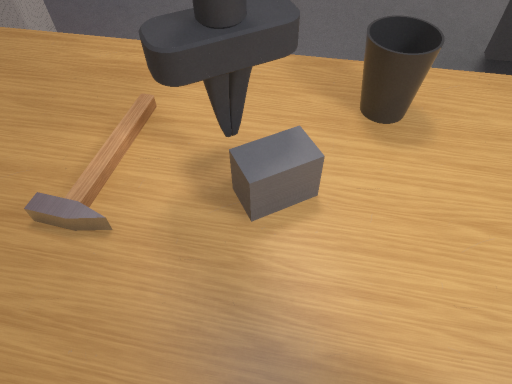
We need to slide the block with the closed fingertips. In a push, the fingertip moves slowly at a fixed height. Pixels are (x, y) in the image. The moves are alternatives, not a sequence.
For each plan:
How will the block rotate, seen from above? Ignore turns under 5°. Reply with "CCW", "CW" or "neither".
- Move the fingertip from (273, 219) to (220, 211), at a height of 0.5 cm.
CW
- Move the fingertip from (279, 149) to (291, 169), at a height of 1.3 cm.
CW
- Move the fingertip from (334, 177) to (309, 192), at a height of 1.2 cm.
CW
